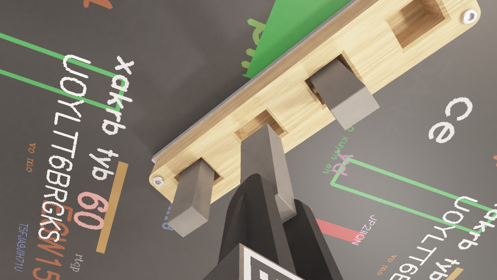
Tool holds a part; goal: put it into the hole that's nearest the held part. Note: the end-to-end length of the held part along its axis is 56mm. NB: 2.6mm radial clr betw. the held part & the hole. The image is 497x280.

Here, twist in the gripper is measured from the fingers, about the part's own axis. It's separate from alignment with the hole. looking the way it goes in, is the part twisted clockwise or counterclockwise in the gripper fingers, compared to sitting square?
clockwise
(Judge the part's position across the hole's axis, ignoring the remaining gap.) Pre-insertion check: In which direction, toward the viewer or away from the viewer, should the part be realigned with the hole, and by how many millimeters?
Away from the viewer, 2.8 mm
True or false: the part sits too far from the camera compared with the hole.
False
